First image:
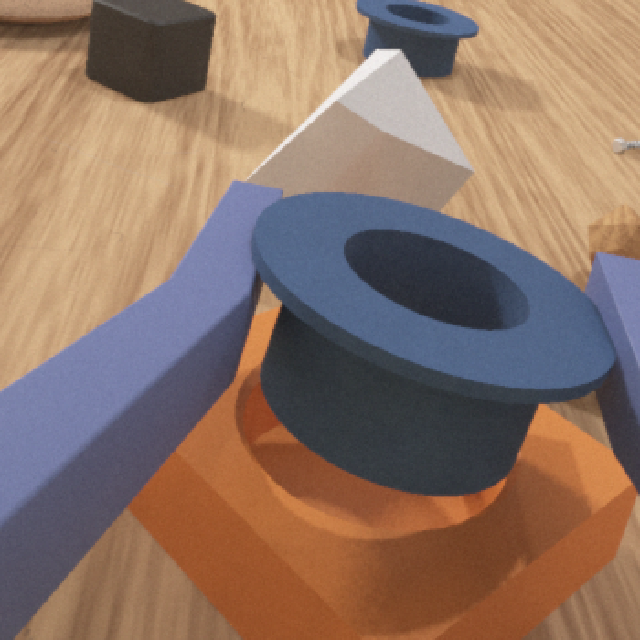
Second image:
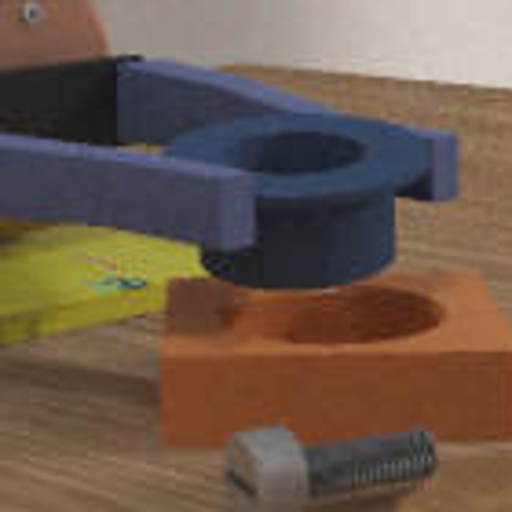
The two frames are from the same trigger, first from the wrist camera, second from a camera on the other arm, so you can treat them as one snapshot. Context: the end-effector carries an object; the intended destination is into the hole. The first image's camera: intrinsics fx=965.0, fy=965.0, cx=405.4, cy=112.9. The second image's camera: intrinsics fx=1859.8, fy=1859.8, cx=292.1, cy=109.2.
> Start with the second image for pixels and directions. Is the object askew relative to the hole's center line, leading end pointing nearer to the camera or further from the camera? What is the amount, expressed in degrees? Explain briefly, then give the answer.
If it were straight, the object would be seen about 77° from end-on
It's seen about 69° from end-on
Its rear end leans 77 - 69 = 8° nearer to the camera, so its leading end points further from the camera
Answer: Further, 8°
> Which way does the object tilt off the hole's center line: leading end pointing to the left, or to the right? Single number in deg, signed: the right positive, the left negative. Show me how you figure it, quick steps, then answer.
Leading end at (297, 254)
10 mm back along its center line: (296, 203)
If it were straight, that would be at (297, 201)
The difference has a component of 1.4 px to the left
At about 5.37 px/mm, that's 1.4 / 5.37 = 0.3 mm
Its rear end leans asin(0.3 / 10) = 2° that way, so its leading end points to the right
Answer: +2
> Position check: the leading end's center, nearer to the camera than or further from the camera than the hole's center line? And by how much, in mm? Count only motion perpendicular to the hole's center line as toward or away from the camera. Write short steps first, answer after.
The second image: leading end at (297, 254), hole at (330, 312)
The first image: leading end at (390, 403), hole at (379, 421)
Let g be the gap along the axis, d the offset away from the second image's camera, and s the offset to the right in the second image
s ≈ -6.0 mm
In the second image it looks 10.9 mm out along the axis: 0.97 g + 0.26 d = 10.9
In the first image it looks 2.7 mm out along the axis: 0.8 g - 0.46 d + 0.38 s = 2.7
Solving: g = 9.6 mm, d = 5.9 mm
Answer: Further, 5.9 mm
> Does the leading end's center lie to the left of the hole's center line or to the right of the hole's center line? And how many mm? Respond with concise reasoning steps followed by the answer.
Leading end at (297, 254), hole at (330, 312)
Gap along the axis ≈ 9.7 mm
Pushed straight in, it lands at (298, 304)
Its miss has a component of 32.2 px to the left
Scale that way ≈ 5.36 px/mm
Offset = 32.2 / 5.36 = 6.0 mm
Answer: Left, 6.0 mm
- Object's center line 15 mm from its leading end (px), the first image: (425, 308)
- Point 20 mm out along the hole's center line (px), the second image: (330, 206)
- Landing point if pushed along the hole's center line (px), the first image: (376, 459)
